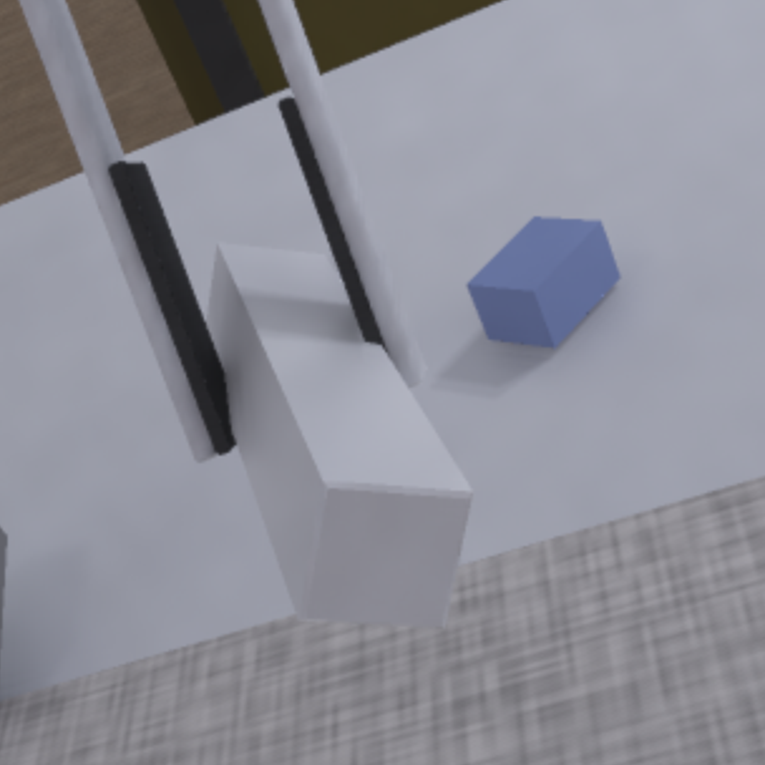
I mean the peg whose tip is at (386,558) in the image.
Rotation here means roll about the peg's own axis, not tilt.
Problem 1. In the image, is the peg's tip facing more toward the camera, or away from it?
Toward
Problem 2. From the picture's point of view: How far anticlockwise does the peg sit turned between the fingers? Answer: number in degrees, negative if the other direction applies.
-31
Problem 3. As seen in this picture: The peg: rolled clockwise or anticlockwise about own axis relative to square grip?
Clockwise
